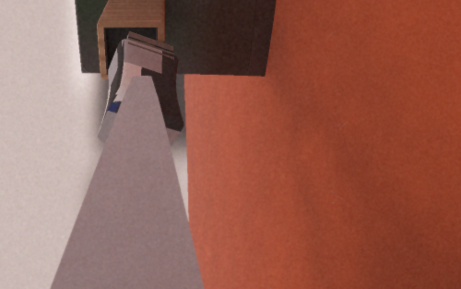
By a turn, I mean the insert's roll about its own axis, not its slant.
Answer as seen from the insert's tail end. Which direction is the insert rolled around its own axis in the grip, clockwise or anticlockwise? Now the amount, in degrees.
22° clockwise
